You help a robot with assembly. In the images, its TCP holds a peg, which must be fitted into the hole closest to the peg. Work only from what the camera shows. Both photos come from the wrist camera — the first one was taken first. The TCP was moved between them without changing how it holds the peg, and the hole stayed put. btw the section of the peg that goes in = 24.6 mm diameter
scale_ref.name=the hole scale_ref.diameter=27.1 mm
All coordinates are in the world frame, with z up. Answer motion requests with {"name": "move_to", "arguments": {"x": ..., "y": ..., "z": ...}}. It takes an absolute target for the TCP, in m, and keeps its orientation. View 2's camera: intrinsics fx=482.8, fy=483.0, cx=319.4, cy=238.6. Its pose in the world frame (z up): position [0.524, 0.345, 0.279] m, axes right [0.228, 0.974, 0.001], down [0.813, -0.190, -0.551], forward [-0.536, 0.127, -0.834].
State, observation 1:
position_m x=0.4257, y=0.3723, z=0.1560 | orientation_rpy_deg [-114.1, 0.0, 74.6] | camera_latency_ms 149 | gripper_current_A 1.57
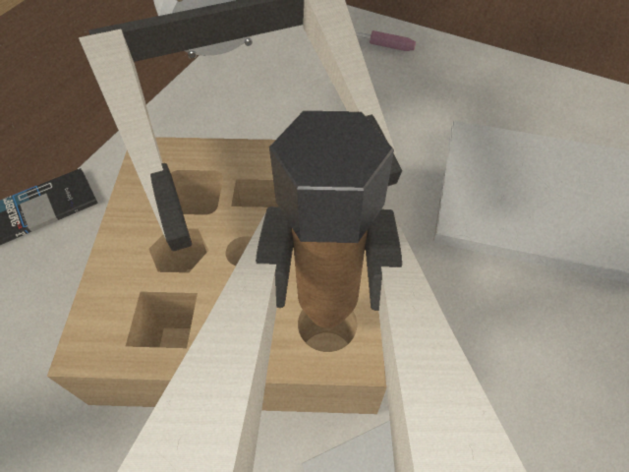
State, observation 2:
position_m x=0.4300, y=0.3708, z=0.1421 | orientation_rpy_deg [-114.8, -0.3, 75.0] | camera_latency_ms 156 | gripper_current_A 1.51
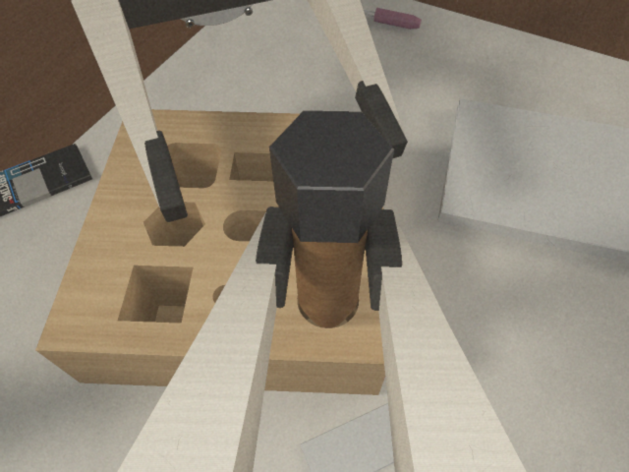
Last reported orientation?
[-114.8, -0.3, 75.0]
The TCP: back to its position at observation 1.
{"name": "move_to", "arguments": {"x": 0.4257, "y": 0.3723, "z": 0.1560}}
